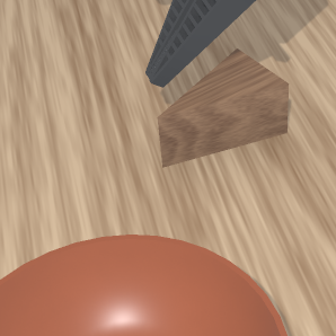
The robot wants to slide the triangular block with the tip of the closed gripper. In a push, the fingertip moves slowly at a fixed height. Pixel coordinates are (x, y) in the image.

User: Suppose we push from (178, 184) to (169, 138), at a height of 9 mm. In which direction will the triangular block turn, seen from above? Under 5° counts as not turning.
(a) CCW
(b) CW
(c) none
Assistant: b
